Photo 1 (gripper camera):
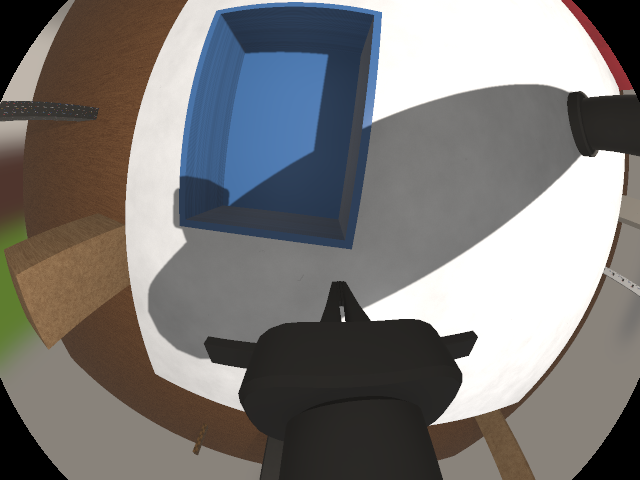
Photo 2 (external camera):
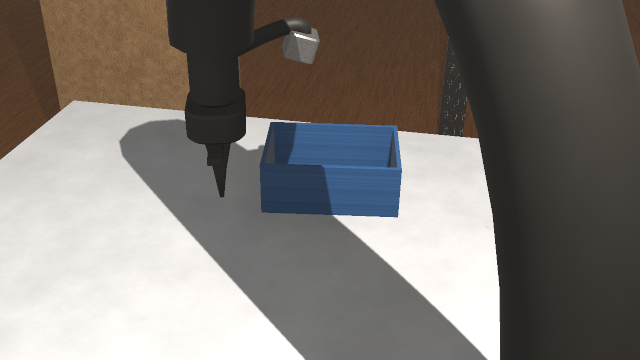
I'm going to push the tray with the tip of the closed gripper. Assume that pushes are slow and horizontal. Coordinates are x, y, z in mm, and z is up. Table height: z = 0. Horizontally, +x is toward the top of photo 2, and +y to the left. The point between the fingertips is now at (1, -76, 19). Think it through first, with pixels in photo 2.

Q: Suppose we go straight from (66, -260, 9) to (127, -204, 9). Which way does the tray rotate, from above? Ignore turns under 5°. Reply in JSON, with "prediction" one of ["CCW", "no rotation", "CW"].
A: Center of mass: (331, 173)
Path: (409, 171) to (352, 143)
Looking along the push, its line passes 74 mm right of the center of mass.
Pushing on the right turns it counterclockwise.
Answer: {"prediction": "CCW"}
